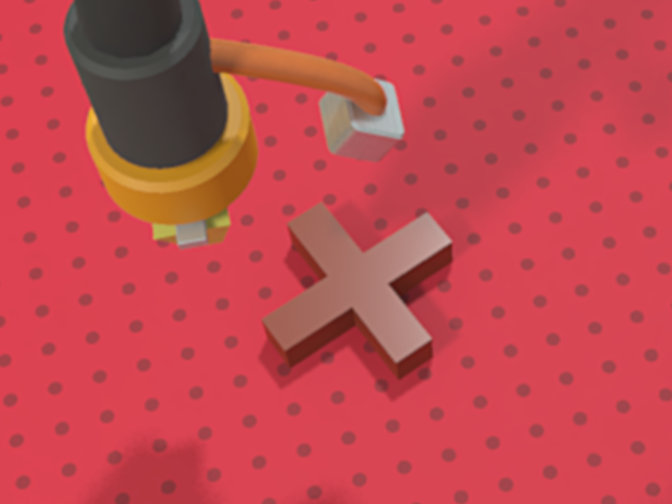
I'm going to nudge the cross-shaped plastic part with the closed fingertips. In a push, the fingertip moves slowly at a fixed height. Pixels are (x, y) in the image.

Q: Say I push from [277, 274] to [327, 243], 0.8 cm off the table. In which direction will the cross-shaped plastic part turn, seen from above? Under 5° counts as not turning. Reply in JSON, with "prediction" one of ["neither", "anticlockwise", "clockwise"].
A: {"prediction": "clockwise"}
